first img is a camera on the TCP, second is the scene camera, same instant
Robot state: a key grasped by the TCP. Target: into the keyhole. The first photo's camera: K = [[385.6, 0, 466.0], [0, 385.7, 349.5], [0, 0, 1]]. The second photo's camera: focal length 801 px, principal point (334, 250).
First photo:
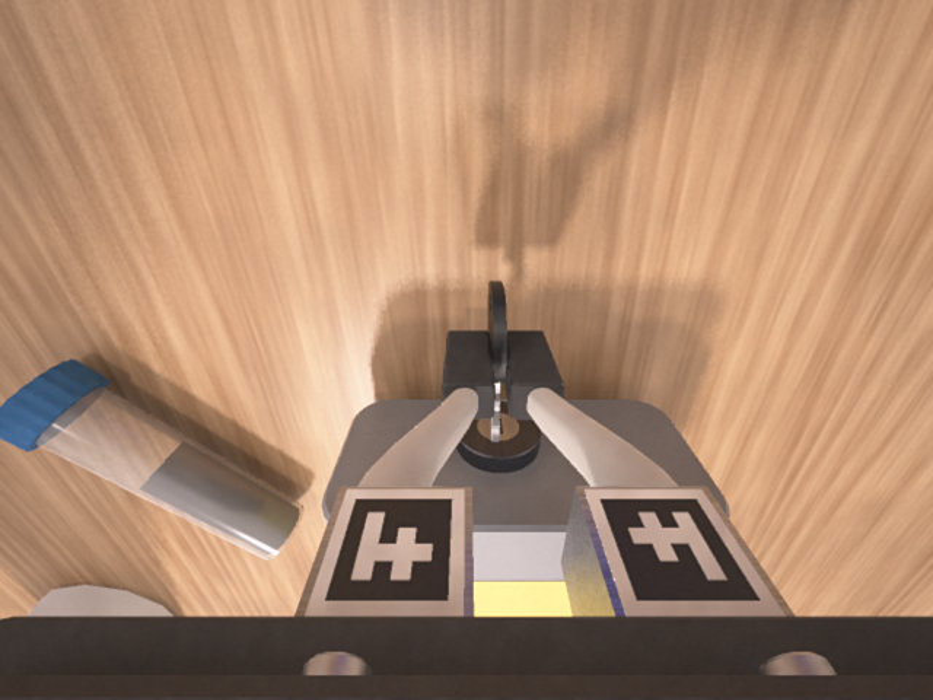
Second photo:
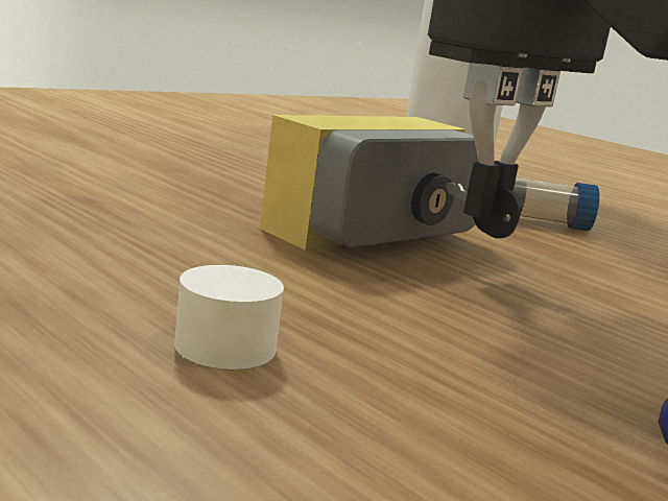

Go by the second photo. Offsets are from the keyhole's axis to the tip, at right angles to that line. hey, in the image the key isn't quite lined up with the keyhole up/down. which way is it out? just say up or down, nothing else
up

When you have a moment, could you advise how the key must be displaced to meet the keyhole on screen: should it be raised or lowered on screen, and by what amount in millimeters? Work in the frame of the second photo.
Lowered, 9.2 mm

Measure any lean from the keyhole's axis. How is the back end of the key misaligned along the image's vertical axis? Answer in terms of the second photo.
Tilted down

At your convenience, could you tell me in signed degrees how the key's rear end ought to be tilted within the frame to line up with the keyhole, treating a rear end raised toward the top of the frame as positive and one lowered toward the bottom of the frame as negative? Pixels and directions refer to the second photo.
+9°

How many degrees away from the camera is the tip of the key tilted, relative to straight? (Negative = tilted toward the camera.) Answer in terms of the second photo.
-3°

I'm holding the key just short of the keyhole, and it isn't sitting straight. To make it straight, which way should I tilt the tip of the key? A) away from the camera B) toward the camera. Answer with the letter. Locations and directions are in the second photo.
A
